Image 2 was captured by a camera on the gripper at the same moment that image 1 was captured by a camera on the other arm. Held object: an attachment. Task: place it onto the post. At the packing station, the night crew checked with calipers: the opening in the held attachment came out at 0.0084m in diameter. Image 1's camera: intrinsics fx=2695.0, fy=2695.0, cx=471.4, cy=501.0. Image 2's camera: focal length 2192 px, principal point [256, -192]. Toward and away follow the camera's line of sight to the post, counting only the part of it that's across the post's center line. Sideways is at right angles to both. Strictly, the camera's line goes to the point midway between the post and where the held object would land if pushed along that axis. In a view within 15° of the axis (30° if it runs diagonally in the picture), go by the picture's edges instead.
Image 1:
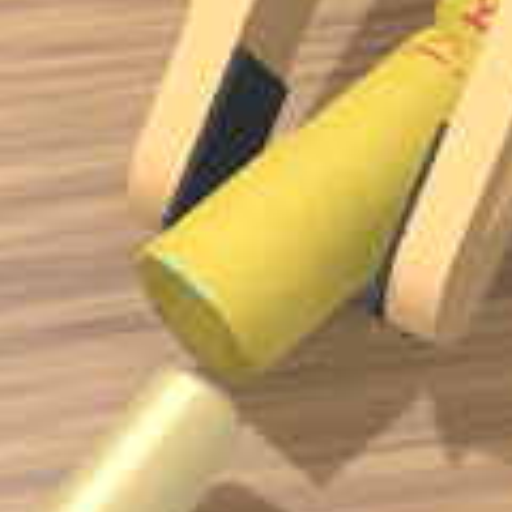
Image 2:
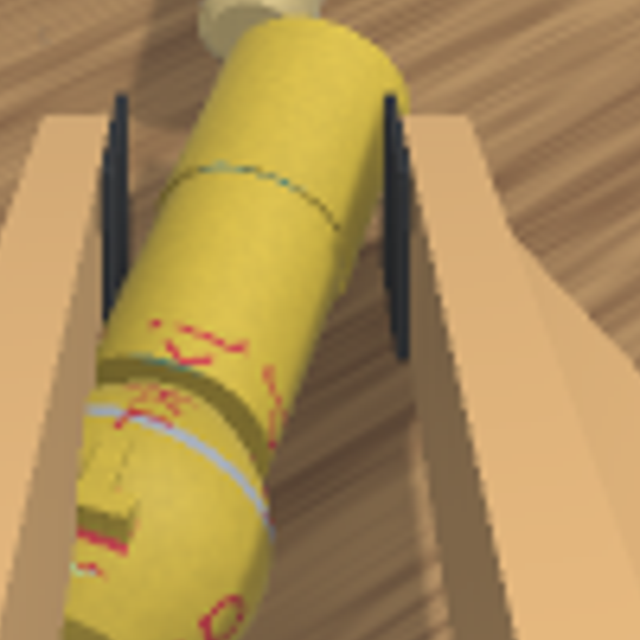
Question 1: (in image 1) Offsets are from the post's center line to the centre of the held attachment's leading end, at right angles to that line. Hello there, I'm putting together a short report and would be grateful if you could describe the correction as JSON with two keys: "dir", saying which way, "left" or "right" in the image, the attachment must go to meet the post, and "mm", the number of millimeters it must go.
{"dir": "right", "mm": 4}
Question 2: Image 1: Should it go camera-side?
Yes.
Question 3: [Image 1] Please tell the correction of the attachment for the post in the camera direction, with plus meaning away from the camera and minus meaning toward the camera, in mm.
-2 mm
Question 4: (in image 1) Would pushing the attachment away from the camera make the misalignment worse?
Yes
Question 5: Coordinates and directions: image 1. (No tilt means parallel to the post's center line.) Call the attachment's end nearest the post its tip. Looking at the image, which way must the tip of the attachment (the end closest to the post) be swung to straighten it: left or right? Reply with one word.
right
